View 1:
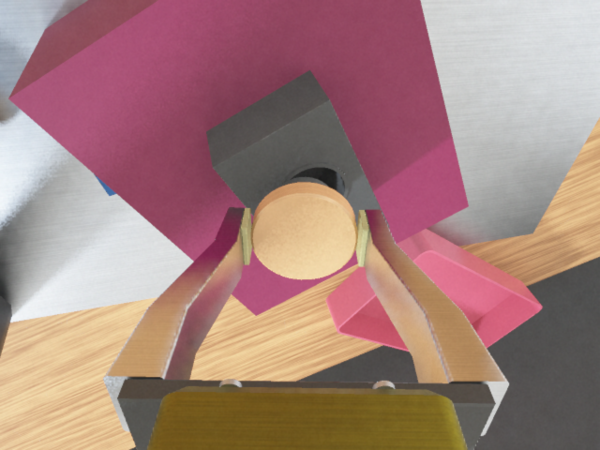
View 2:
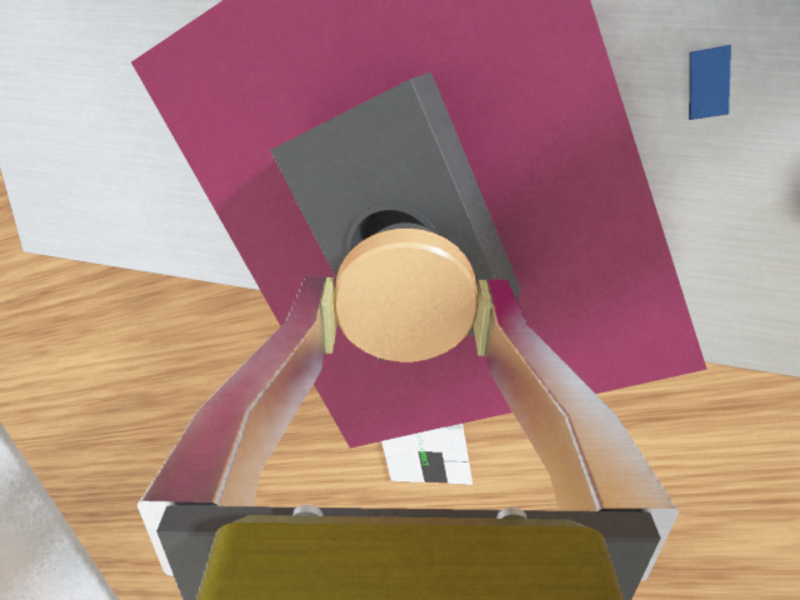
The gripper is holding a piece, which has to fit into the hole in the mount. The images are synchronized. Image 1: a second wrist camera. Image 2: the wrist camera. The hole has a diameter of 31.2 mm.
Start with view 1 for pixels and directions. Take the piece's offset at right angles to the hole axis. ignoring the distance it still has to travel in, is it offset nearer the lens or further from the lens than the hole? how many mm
nearer the lens, 2 mm
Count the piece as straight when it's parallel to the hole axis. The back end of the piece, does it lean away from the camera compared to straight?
No
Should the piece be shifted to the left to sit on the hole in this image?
No
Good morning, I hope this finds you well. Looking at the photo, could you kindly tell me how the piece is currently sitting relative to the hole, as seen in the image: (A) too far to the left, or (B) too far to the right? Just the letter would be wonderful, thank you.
A
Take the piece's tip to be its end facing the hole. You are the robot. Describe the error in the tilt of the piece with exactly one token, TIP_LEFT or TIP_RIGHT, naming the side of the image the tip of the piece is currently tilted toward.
TIP_RIGHT
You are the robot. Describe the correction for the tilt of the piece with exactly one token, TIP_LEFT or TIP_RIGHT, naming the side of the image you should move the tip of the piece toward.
TIP_LEFT
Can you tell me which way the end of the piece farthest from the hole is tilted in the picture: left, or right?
Left
